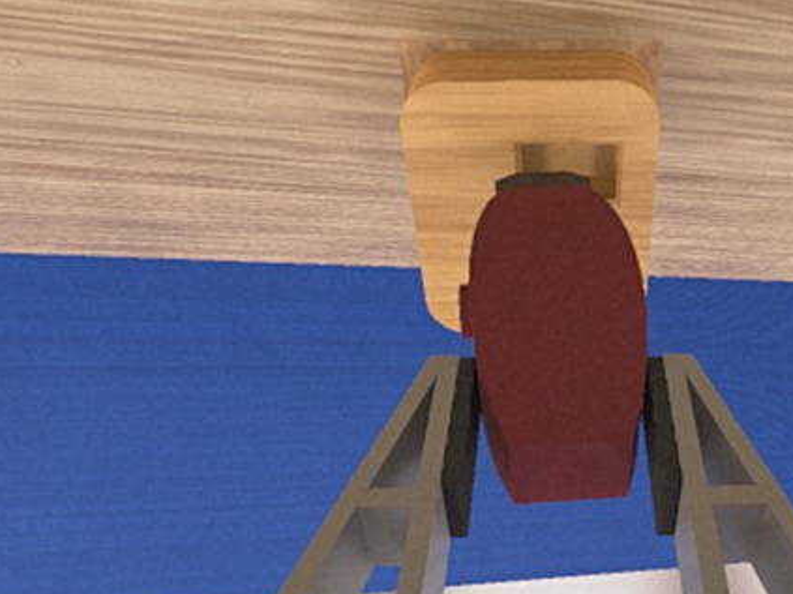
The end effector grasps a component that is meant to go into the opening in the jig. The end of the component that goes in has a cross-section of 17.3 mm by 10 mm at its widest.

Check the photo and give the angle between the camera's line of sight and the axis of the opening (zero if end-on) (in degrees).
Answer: 27 degrees
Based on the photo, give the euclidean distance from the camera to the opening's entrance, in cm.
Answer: 15.2 cm
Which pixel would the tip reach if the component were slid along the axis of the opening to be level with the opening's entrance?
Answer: (541, 177)
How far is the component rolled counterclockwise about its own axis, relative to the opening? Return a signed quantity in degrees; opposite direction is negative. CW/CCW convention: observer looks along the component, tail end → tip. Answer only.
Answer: 0
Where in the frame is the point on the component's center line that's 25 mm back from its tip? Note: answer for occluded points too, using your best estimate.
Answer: (549, 262)
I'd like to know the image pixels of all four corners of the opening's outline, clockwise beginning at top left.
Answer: (518, 146), (618, 145), (616, 201), (520, 201)
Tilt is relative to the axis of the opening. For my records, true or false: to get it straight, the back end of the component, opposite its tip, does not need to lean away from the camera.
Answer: True
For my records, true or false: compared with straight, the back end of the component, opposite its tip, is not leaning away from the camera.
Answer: False
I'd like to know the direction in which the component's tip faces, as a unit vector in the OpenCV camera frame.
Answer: [-0.08, -0.68, 0.73]
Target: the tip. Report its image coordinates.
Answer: (541, 184)
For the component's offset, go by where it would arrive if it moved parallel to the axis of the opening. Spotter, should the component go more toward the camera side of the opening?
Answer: Yes
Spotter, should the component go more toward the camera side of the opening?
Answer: Yes
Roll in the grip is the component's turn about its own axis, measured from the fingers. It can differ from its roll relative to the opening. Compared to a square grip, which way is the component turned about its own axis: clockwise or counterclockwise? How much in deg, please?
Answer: 0 degrees
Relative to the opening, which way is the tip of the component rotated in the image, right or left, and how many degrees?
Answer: Left, 4 degrees
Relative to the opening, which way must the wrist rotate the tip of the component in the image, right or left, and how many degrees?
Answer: Right, 4 degrees
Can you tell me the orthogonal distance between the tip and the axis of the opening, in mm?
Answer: 5 mm
